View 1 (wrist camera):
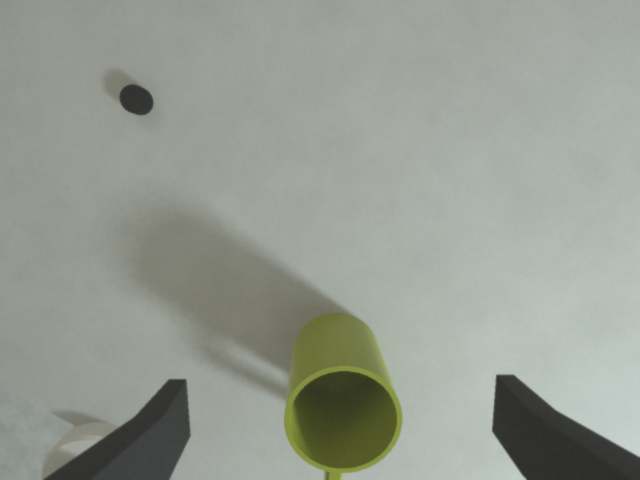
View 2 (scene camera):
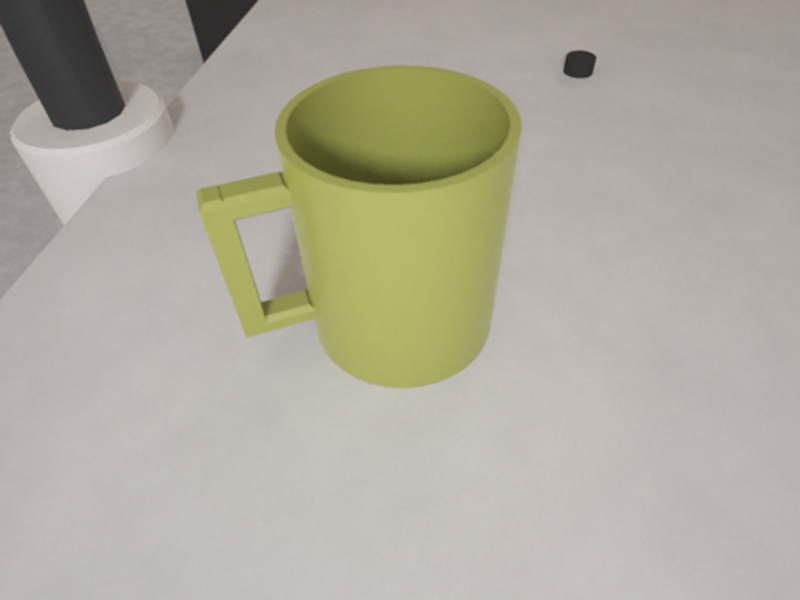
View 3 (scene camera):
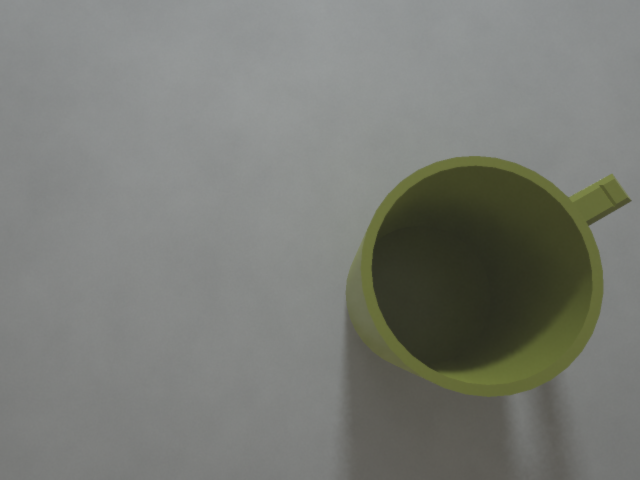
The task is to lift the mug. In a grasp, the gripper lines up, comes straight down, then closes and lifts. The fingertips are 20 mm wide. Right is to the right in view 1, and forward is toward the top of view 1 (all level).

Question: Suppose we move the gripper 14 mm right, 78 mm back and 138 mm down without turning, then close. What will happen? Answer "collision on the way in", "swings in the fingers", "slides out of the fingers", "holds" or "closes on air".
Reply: holds

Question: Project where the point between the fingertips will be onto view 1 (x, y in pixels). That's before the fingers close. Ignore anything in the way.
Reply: [346, 389]

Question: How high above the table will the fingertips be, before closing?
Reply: 70 mm

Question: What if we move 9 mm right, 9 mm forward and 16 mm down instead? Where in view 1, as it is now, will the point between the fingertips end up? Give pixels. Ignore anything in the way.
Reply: [364, 355]

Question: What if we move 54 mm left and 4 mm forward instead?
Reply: [170, 395]

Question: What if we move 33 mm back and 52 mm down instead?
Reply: [333, 403]

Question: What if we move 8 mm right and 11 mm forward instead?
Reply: [367, 373]
